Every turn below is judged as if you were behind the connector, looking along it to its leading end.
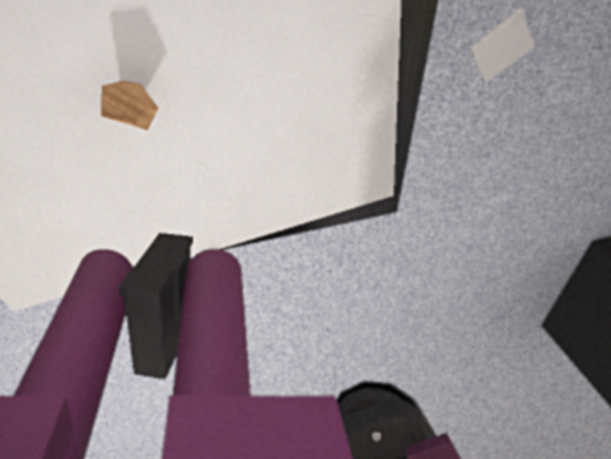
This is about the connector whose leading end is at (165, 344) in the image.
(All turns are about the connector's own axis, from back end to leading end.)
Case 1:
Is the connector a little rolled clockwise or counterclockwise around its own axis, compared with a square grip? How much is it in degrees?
clockwise, 13 degrees

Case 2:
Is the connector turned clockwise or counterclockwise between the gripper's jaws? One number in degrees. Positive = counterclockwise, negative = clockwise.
-13
